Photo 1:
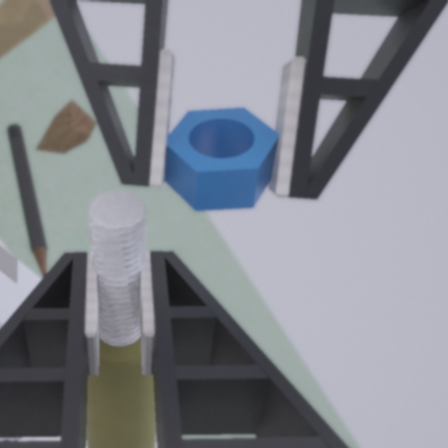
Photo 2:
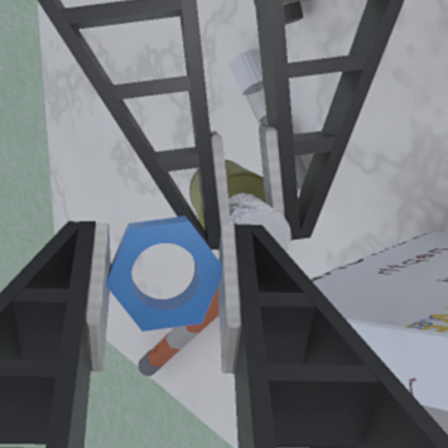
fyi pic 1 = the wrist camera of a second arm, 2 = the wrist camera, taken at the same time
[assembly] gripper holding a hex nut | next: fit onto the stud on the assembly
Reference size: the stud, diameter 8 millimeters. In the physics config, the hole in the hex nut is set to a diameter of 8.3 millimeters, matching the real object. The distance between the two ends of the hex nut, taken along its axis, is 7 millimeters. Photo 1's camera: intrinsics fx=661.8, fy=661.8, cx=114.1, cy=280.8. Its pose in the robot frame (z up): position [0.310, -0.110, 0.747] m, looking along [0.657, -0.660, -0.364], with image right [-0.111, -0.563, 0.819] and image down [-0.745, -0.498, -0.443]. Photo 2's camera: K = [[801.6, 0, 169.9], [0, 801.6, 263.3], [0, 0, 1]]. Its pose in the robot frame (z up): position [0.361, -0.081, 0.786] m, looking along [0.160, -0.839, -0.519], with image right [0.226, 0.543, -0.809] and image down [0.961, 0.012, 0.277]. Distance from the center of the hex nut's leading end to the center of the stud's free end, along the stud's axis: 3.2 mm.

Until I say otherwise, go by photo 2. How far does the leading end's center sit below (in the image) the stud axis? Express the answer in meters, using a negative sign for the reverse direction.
0.0036
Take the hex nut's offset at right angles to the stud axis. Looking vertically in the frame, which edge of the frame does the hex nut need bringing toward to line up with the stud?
The top edge
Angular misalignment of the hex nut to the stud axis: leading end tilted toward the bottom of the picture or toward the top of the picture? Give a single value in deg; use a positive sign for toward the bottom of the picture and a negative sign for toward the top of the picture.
0.2
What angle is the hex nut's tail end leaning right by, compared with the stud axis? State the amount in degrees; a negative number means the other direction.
3.2
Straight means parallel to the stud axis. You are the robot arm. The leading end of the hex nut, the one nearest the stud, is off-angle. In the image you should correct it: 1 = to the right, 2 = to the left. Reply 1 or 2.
1
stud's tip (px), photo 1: (117, 207)
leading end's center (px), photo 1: (218, 179)
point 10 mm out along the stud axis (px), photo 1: (116, 148)
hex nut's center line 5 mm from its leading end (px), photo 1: (220, 149)
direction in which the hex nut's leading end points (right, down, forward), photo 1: [0.07, 0.66, 0.75]
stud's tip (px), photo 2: (262, 237)
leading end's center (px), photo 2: (162, 267)
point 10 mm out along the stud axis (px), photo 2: (272, 248)
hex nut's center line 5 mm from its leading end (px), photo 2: (164, 274)
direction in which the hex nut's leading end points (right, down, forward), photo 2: [-0.06, -0.16, 0.99]
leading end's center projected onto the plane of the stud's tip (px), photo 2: (162, 263)
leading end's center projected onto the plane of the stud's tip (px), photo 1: (216, 197)
